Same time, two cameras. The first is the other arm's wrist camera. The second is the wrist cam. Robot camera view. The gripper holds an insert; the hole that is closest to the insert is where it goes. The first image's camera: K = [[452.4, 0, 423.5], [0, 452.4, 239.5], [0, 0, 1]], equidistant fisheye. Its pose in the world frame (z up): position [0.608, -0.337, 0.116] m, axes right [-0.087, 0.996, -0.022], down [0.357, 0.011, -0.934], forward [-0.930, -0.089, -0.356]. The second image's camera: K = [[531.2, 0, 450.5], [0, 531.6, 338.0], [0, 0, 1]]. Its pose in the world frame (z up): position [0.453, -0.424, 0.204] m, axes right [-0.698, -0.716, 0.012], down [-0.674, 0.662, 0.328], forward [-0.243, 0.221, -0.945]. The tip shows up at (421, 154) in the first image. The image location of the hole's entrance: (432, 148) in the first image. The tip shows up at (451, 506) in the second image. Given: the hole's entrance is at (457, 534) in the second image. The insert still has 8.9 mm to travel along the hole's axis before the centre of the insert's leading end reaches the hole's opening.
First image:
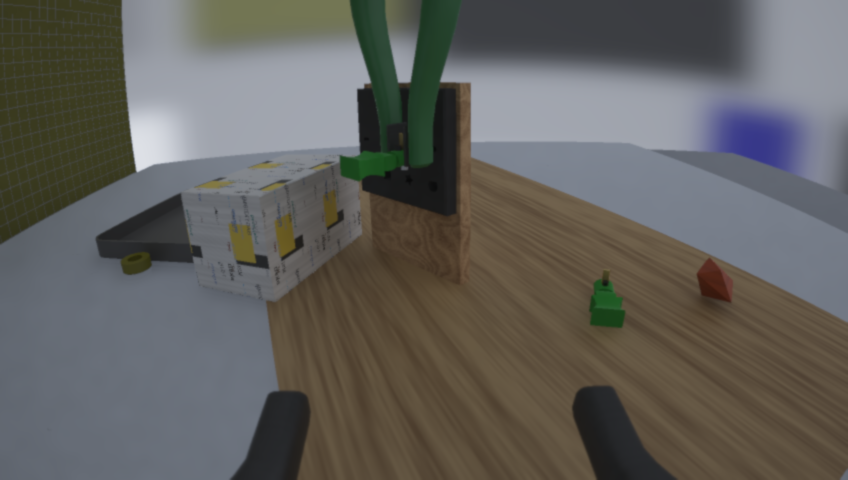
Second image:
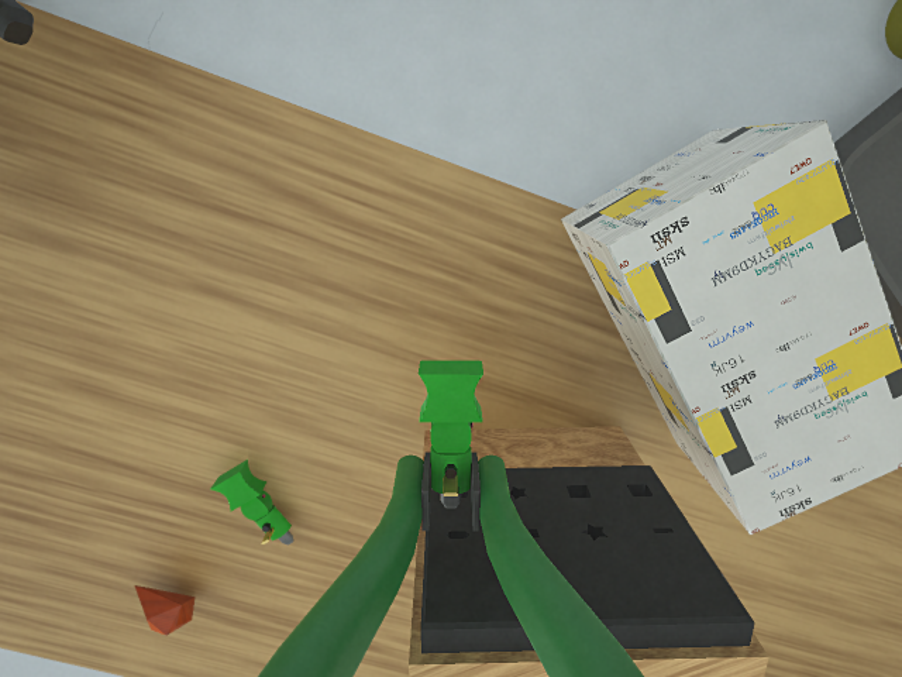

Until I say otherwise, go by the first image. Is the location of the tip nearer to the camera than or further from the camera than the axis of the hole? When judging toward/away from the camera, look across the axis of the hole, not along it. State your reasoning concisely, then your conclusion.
The first image: tip at (421, 154), hole at (432, 148)
The second image: tip at (451, 506), hole at (457, 534)
Let g be the gap along the axis, d the offset away from the first image's camera, and s the offset downward in the first image
s ≈ 1.7 mm
In the first image it looks 5.6 mm out along the axis: 0.74 g + 0.67 d = 5.6
In the second image it looks -1.8 mm across the axis (right is positive): 0.97 d - 0.24 s = -1.8
Solving: g = 8.9 mm, d = -1.4 mm
Final answer: nearer
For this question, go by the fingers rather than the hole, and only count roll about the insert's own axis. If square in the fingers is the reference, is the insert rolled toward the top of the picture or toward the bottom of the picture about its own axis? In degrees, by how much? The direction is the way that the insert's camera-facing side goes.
0°
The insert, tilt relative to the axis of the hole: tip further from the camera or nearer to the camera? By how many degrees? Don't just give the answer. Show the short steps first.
Tip at (421, 154)
30 mm back along its center line: (372, 163)
If it were straight, that would be at (373, 162)
The difference has a component of 0.7 px further from the camera
At about 1.21 px/mm, that's 0.7 / 1.21 = 0.6 mm
Its back end leans asin(0.6 / 30) = 1° that way, so its tip points nearer to the camera
Final answer: nearer, 1°
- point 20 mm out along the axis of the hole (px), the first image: (402, 154)
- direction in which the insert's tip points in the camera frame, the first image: [0.76, -0.26, 0.60]
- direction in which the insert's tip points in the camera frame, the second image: [0.00, 0.95, 0.32]
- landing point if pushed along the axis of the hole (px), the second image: (451, 531)
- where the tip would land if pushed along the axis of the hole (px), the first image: (434, 151)
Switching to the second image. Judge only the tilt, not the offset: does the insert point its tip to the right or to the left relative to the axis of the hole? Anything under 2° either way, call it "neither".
neither
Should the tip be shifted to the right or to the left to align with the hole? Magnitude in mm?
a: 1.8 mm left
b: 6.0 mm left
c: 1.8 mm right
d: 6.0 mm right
c
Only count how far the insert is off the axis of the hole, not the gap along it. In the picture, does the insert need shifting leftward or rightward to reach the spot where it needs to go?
It needs shifting rightward.
